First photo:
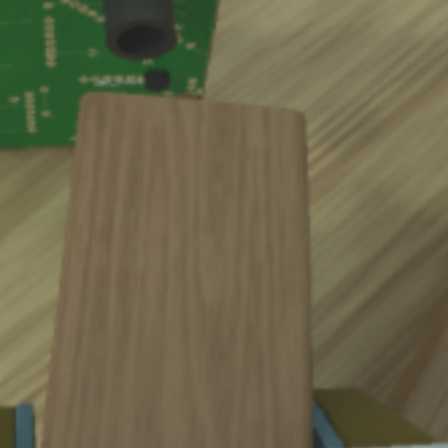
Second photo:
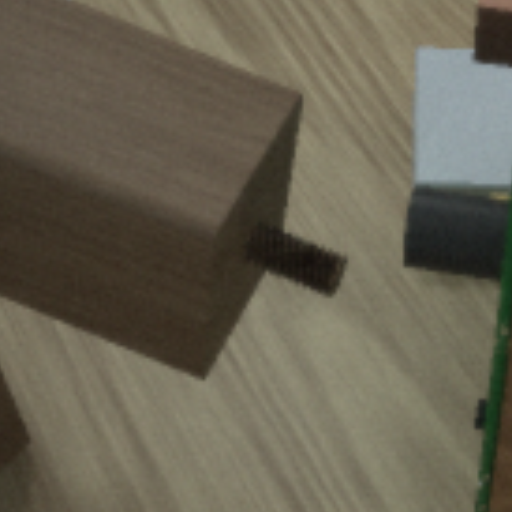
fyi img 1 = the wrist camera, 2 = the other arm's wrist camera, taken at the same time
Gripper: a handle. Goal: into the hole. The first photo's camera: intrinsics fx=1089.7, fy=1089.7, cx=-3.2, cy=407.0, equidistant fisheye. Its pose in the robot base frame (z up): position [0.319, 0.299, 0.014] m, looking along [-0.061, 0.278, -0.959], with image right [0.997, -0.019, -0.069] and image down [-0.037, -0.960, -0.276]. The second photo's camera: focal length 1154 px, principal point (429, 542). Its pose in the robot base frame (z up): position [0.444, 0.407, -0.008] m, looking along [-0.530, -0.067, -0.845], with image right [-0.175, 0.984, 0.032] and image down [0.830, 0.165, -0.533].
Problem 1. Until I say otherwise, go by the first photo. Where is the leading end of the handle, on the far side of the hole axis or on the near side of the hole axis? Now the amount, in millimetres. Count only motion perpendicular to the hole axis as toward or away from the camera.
far side, 5.4 mm
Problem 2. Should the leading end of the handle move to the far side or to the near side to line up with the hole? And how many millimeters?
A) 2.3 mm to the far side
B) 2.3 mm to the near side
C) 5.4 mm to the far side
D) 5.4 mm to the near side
D
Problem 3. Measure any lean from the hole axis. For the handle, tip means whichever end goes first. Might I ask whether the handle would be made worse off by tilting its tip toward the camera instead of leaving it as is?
No
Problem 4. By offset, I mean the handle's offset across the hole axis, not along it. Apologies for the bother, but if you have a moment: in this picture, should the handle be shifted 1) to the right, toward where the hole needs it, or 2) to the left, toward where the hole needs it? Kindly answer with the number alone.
2
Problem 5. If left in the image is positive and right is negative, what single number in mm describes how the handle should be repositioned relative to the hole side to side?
+5.5 mm
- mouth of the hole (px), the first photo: (141, 40)
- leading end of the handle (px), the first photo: (188, 105)
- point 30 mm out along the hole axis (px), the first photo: (159, 233)
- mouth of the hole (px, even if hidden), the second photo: (410, 226)
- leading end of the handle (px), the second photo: (339, 277)
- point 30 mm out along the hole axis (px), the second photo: (183, 192)
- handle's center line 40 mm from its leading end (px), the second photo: (50, 158)
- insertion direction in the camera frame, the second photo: [0.98, 0.16, -0.07]
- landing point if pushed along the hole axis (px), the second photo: (400, 287)
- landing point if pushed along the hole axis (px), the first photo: (182, 58)
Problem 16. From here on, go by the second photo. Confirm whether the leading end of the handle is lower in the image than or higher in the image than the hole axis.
lower
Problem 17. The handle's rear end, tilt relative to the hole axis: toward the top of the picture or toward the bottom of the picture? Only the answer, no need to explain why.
up
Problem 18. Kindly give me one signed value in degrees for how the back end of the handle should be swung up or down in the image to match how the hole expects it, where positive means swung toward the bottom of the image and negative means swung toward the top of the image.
+13°
